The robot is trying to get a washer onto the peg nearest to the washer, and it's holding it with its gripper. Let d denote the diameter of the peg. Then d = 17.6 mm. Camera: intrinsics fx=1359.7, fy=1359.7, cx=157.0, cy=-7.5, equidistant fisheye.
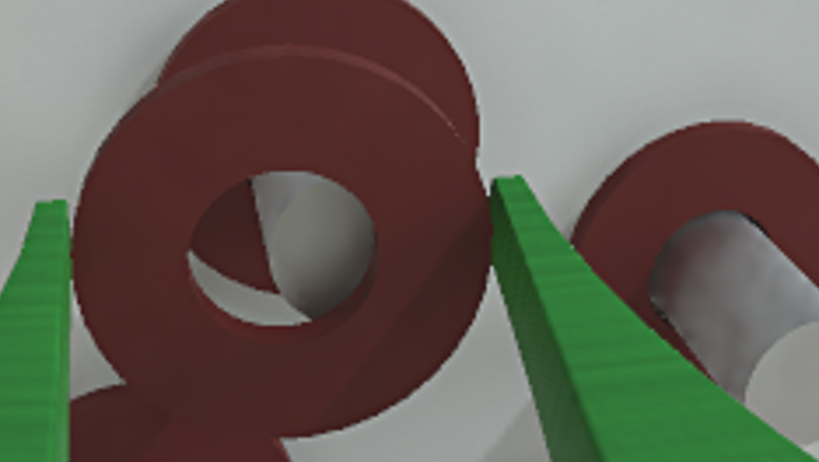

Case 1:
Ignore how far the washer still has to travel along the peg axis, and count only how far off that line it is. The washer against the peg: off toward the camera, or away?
toward the camera
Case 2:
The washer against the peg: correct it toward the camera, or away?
away
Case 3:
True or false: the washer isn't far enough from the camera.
True
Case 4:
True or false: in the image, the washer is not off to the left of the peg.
False
